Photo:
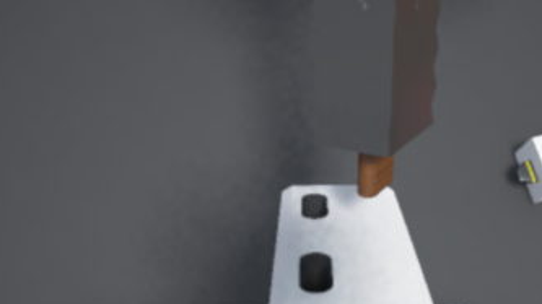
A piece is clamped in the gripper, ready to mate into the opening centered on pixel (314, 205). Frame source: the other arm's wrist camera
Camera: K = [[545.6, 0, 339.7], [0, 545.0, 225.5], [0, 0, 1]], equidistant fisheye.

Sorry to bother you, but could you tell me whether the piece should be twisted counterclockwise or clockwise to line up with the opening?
Counterclockwise
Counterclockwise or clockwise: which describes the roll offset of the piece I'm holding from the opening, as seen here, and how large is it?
Clockwise, 29°.
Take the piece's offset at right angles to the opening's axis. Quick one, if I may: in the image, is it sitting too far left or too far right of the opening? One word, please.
right
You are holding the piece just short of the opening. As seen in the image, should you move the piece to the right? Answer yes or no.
No
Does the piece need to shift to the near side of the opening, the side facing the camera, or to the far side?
far
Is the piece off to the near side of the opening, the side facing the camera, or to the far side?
near
